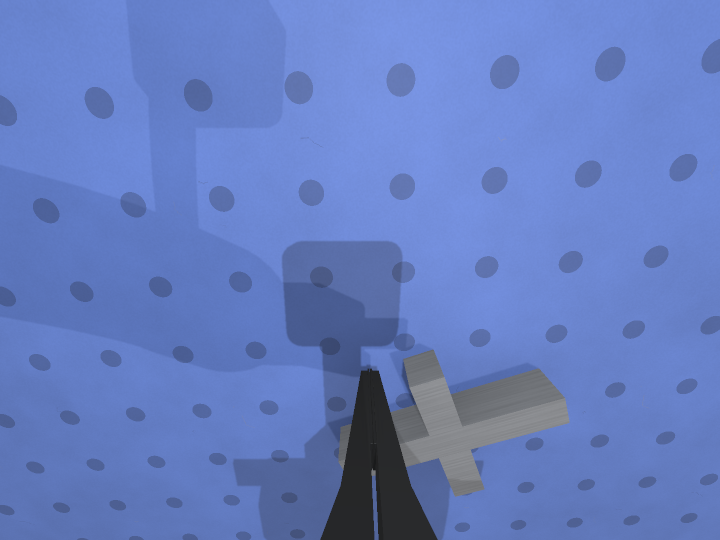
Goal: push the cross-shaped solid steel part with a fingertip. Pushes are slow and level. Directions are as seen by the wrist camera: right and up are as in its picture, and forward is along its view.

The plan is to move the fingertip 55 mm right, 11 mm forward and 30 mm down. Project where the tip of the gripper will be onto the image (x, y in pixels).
(478, 430)

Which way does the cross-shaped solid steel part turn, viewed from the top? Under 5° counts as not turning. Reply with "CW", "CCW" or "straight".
CW
